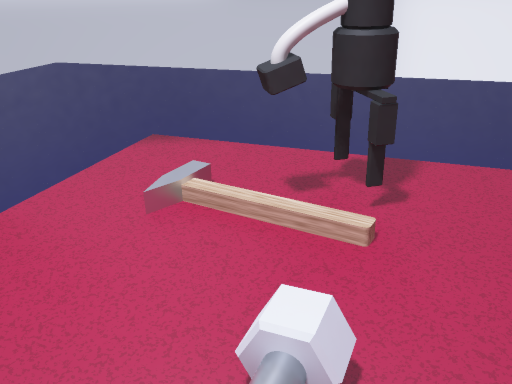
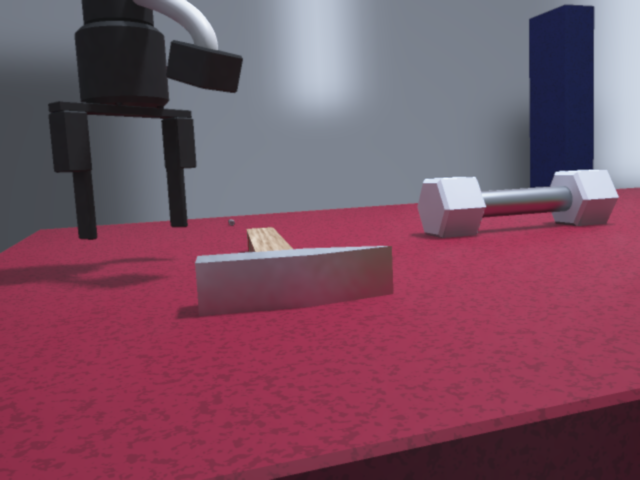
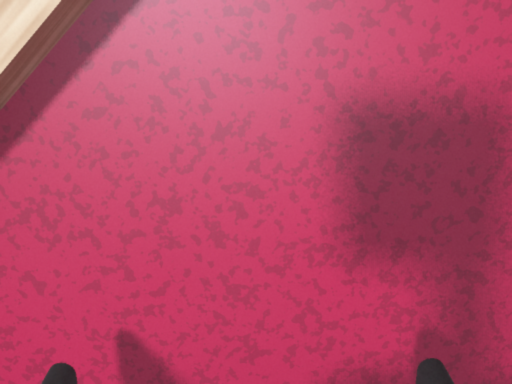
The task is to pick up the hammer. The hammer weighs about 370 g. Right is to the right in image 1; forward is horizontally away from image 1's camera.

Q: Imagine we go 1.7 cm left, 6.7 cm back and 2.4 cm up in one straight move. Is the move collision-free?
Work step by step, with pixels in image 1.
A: Path of the gripper's tip: (356, 171) to (353, 174)
Height above the table: 2.5 cm to 4.8 cm
Nothing is in the way.
Answer: Yes.
